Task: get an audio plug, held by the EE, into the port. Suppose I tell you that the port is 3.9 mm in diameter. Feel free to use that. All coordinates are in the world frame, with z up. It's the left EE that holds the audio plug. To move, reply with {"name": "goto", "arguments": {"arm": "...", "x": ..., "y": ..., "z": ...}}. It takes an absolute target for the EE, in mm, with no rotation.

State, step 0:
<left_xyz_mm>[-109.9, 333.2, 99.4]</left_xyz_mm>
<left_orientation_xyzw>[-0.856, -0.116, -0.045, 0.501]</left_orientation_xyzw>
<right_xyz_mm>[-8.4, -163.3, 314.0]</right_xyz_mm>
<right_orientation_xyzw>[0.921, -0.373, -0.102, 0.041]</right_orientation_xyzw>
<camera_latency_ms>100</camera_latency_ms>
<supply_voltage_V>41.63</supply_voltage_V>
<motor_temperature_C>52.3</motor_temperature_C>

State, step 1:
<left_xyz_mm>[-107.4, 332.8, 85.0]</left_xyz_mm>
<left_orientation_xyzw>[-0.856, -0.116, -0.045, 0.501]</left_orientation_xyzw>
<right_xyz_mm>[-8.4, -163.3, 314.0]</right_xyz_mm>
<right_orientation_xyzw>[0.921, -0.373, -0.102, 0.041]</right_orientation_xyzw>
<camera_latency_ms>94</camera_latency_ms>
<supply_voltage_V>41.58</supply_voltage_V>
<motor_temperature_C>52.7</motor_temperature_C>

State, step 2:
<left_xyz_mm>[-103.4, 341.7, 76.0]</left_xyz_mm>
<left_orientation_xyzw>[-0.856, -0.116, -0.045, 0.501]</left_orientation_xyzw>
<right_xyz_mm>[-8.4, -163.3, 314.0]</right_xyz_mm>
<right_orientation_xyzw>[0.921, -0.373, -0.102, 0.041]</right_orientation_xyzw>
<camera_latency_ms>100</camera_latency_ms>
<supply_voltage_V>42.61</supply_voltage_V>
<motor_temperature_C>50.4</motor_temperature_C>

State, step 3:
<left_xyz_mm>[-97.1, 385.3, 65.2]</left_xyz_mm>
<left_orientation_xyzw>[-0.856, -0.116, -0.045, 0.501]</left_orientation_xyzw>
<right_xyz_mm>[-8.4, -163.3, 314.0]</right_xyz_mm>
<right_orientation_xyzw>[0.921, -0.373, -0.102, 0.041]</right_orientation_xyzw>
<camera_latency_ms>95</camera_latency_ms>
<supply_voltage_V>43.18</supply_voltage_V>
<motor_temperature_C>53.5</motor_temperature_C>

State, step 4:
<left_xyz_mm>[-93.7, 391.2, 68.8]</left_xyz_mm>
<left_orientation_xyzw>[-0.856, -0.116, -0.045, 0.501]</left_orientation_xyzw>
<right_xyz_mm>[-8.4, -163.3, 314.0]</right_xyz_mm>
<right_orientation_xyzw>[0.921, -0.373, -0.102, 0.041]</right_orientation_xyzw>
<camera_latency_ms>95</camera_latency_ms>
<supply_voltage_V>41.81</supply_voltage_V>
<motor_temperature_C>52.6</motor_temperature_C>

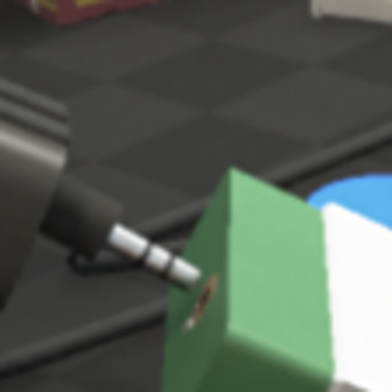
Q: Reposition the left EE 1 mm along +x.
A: {"name": "goto", "arguments": {"arm": "left", "x": -92.7, "y": 391.2, "z": 68.8}}
